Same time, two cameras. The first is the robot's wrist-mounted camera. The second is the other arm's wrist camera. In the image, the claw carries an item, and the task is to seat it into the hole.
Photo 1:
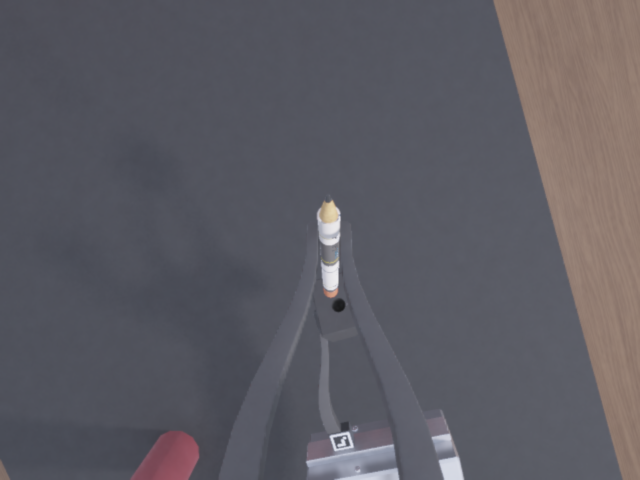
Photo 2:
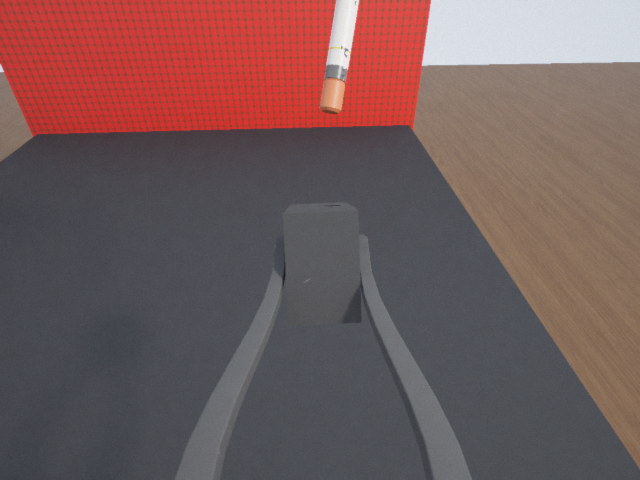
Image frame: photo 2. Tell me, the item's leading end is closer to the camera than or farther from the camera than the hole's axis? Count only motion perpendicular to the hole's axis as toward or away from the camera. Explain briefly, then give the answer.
Photo 2: leading end at (329,112), hole at (328,205)
Photo 1: leading end at (330,291), hole at (338,305)
Let g be the gap along the axis, d the offset away from photo 2's camera, and s the offset to the right in photo 2
s ≈ 1.9 mm
In photo 2 it looks 34.9 mm out along the axis: 1.0 g + 0.06 d = 34.9
In photo 1 it looks 8.9 mm out along the axis: 0.24 g + 0.79 d - 0.56 s = 8.9
Solving: g = 34.8 mm, d = 2.0 mm
Answer: farther
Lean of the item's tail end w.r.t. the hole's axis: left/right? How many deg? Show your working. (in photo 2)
Leading end at (329,112)
30 mm back along its center line: (342,29)
If it were straight, that would be at (326,27)
The difference has a component of 16.0 px right
At about 2.73 px/mm, that's 16.0 / 2.73 = 5.9 mm
Its tail end leans asin(5.9 / 30) = 11° that way, so its leading end points left
Answer: right, 11°
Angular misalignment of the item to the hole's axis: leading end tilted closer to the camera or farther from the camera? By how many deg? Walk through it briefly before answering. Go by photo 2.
If it were straight, the item would be seen about 100° from end-on
It's seen about 102° from end-on
Its tail end leans 102 - 100 = 2° farther from the camera, so its leading end points closer to the camera
Answer: closer, 2°
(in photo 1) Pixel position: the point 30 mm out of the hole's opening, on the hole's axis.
(329,296)
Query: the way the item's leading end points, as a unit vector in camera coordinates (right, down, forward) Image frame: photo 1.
[0.03, 0.41, 0.91]
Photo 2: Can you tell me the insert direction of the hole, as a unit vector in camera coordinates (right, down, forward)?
[0.04, 0.99, 0.12]
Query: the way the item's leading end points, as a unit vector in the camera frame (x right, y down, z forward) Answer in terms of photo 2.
[-0.16, 0.98, 0.09]
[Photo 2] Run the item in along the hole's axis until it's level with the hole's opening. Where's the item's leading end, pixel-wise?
(333,205)
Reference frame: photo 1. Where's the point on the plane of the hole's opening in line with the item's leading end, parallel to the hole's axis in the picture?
(340,301)
